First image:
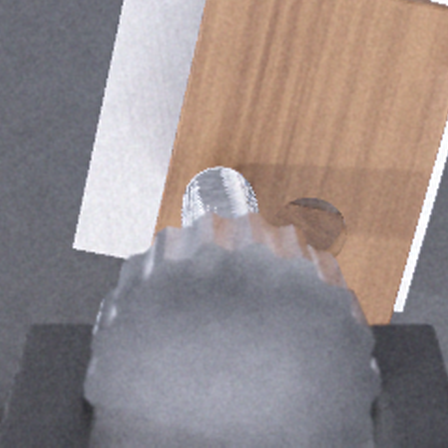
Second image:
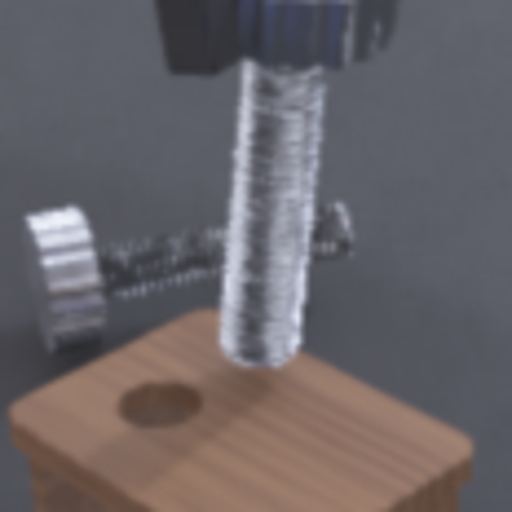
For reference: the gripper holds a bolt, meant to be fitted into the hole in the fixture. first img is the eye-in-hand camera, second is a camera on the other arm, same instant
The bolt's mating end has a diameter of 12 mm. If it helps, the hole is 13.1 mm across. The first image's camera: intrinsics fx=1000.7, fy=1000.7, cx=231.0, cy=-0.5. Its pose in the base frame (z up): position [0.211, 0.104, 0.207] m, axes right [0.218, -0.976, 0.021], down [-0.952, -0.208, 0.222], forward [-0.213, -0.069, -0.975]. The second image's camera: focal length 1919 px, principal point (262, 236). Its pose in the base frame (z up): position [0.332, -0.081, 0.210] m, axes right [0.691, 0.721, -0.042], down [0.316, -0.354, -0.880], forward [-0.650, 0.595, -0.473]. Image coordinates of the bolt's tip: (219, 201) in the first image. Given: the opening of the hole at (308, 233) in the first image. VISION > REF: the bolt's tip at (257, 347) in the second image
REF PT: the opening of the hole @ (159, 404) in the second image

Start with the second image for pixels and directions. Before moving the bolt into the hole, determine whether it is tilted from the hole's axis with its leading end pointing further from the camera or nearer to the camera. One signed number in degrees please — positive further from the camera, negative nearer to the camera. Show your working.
If it were straight, the bolt would be seen about 58° from end-on
It's seen about 53° from end-on
Its rear end leans 58 - 53 = 5° nearer to the camera, so its leading end points further from the camera
Answer: 5
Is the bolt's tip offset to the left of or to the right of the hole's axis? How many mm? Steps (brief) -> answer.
Leading end at (257, 347), hole at (159, 404)
Gap along the axis ≈ 4.4 mm
Pushed straight in, it lands at (259, 371)
Its miss has a component of 101.4 px to the right
Scale that way ≈ 6.55 px/mm
Offset = 101.4 / 6.55 = 15.5 mm
Answer: Right, 15.5 mm
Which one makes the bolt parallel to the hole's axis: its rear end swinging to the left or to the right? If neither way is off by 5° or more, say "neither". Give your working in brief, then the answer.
Leading end at (257, 347)
50 mm back along its center line: (286, 61)
If it were straight, that would be at (242, 45)
The difference has a component of 41.3 px to the right
At about 7.13 px/mm, that's 41.3 / 7.13 = 5.8 mm
Its rear end leans asin(5.8 / 50) = 7° that way, so its leading end points to the left
Answer: Left
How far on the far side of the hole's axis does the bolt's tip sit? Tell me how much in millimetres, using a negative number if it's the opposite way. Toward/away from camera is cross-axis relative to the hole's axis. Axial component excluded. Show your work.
The second image: leading end at (257, 347), hole at (159, 404)
The first image: leading end at (219, 201), hole at (308, 233)
Let g be the gap along the axis, d the offset away from the second image's camera, and s the offset to the right in the second image
s ≈ 15.5 mm
In the second image it looks 7.4 mm out along the axis: 0.84 g + 0.54 d - 0.02 s = 7.4
In the first image it looks -13.1 mm across the axis (right is positive): -0.91 d - 0.42 s = -13.1
Solving: g = 4.5 mm, d = 7.2 mm
Answer: 7.2
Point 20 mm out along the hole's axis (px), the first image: (320, 293)
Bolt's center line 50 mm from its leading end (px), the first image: (228, 320)
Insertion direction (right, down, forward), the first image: [-0.02, -0.22, 0.97]
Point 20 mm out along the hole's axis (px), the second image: (150, 289)
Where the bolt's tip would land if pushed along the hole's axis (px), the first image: (218, 190)
